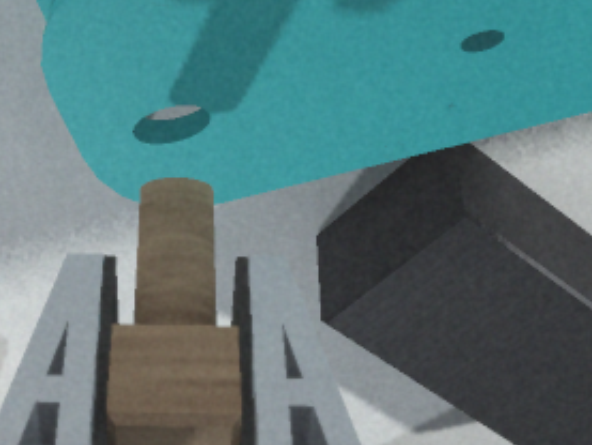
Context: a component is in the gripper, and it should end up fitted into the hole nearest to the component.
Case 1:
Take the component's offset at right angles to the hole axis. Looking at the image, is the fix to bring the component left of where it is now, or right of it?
The fix is to bring it left.
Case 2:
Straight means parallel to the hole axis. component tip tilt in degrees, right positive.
-2
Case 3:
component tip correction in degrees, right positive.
2
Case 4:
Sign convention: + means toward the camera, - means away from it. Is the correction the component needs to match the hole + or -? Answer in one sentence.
The correction is +.
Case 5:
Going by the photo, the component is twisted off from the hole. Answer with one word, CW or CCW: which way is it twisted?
CW
